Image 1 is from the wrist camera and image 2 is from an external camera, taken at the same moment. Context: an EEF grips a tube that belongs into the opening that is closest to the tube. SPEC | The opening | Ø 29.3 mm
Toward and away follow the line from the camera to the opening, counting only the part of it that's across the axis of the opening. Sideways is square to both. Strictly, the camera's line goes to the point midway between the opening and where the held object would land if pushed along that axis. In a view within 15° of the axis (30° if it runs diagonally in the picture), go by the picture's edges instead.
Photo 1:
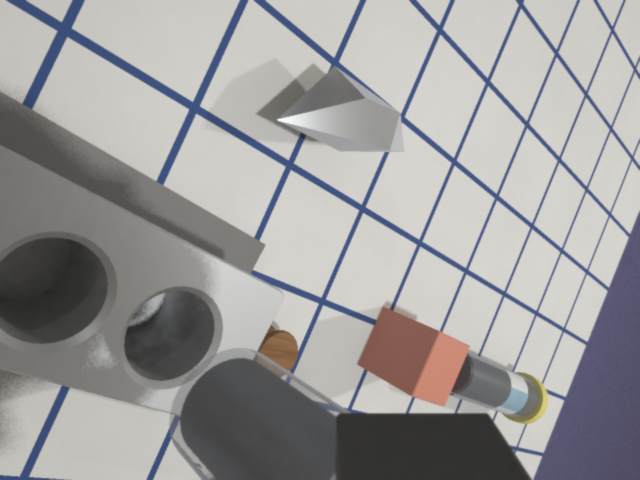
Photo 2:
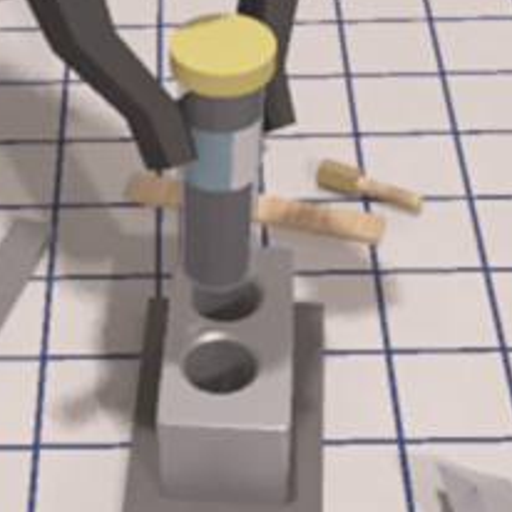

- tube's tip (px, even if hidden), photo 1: [225, 404]
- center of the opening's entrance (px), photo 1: [174, 338]
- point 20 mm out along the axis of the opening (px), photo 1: [203, 363]
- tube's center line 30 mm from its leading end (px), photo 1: [298, 469]
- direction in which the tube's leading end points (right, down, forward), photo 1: [-0.61, -0.18, 0.77]
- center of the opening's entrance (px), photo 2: [220, 363]
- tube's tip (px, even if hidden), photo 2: [215, 268]
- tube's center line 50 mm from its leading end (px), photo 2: [218, 162]
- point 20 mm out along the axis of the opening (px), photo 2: [220, 327]
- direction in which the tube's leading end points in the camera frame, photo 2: [0.01, 0.70, 0.72]
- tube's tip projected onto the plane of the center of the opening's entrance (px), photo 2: [216, 351]
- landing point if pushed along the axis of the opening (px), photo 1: [154, 338]

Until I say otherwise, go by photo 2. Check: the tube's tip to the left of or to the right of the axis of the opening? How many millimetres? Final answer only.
left, 2 mm

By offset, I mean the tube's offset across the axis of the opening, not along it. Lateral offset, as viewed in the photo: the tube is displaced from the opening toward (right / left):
Left

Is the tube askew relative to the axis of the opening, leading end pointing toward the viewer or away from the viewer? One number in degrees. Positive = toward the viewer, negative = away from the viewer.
1

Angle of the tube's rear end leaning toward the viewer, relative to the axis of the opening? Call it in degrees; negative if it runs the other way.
-1

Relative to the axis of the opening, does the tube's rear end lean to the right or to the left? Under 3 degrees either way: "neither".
neither

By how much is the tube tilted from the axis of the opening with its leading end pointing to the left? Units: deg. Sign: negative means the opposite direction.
1

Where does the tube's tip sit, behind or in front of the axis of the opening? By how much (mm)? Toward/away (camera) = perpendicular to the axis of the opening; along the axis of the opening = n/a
behind, 6 mm

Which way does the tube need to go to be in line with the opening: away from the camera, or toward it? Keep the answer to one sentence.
It needs to go toward the camera.
